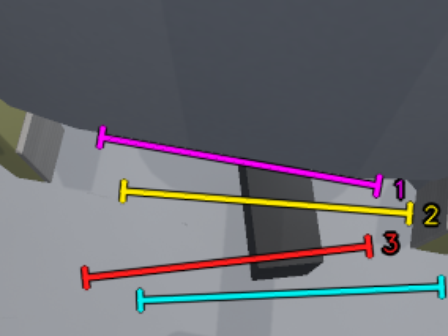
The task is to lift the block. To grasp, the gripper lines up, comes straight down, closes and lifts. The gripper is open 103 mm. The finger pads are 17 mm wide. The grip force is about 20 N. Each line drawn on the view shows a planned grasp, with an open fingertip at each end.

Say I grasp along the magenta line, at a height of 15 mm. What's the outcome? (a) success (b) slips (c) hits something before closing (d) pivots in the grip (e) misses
a
